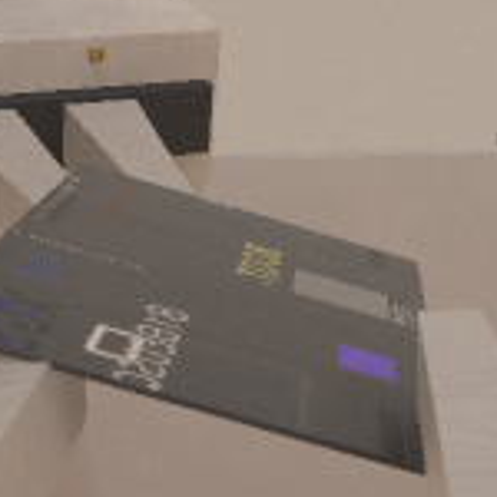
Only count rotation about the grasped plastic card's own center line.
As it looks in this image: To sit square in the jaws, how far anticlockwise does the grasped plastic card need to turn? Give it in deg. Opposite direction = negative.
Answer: +18
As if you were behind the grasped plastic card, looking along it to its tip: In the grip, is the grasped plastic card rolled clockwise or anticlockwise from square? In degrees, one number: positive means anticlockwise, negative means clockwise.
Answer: -18
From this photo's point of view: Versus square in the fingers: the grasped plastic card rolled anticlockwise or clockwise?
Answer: Clockwise
